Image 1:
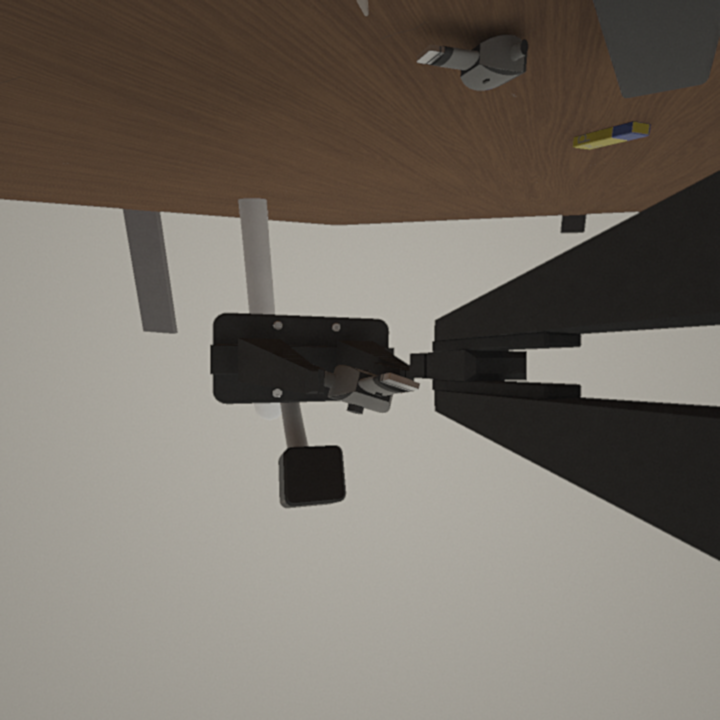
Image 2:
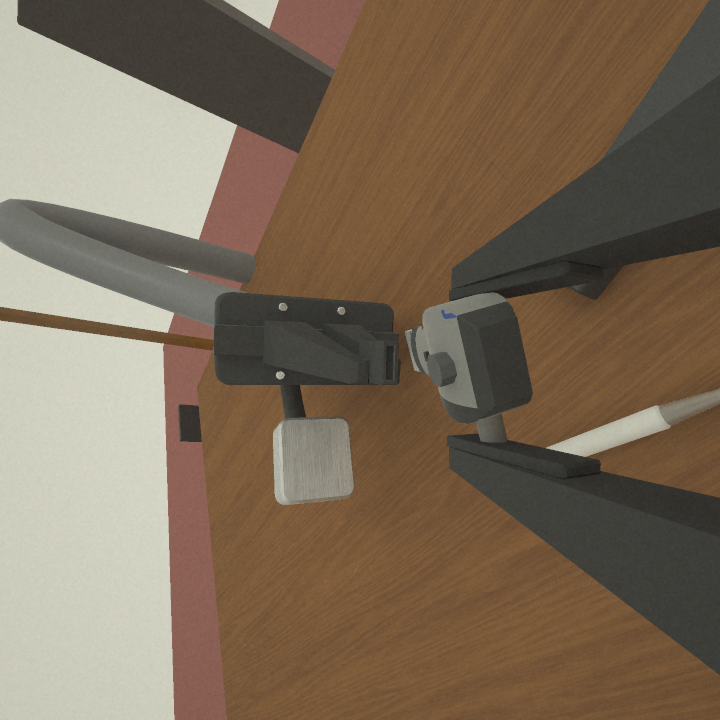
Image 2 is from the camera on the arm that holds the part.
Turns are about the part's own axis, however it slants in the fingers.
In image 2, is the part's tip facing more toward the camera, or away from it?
Away
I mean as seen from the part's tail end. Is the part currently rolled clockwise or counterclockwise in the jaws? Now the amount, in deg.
17.0° counterclockwise
